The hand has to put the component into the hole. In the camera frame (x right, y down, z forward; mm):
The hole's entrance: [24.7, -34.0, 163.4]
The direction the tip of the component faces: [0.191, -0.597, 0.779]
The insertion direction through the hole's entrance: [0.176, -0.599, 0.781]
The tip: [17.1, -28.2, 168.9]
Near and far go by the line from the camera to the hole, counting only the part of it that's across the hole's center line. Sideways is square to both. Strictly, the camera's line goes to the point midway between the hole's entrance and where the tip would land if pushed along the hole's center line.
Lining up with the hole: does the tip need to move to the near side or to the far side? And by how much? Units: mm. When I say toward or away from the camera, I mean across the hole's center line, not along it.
9 mm to the near side
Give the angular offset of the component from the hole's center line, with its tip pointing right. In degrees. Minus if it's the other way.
1
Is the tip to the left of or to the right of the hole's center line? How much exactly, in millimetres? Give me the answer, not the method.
7 mm left
